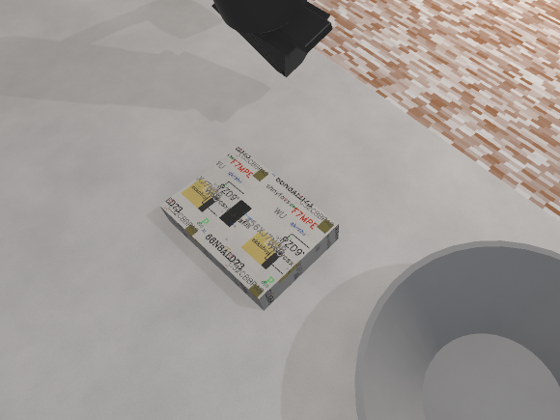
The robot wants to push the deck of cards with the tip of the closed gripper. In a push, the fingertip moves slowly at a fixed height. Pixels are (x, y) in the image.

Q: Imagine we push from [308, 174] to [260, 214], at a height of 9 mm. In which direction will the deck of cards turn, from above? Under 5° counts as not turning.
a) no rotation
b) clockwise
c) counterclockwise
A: a
